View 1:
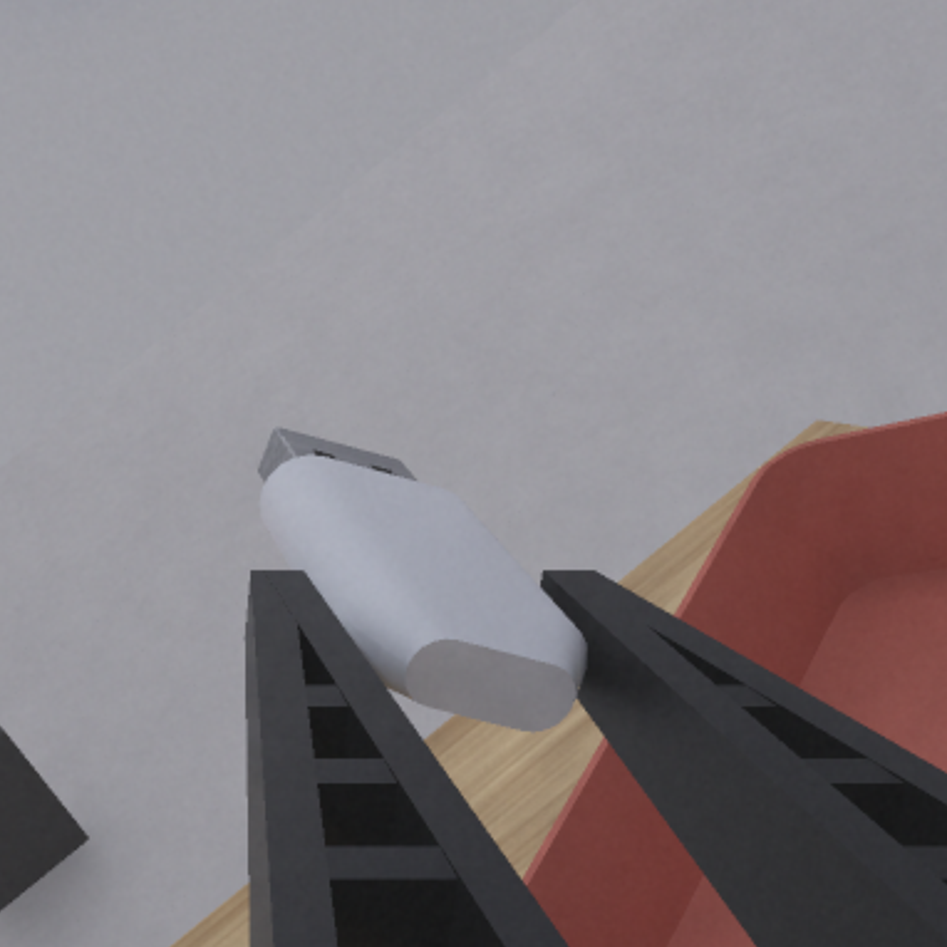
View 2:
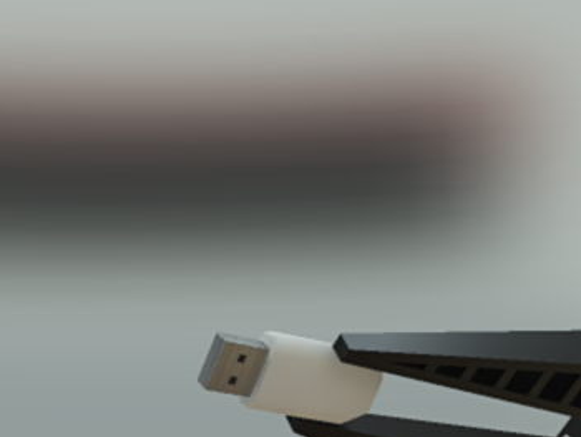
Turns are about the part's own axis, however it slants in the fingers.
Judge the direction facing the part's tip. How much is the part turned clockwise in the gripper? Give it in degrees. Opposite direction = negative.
-15
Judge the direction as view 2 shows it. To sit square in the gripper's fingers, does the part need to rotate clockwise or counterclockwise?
Clockwise
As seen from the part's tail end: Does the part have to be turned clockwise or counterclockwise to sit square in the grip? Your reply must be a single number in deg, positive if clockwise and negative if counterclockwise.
-15
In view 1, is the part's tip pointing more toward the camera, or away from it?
Away
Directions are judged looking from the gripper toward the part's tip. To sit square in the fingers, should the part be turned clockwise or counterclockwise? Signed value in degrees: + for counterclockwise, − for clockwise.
15
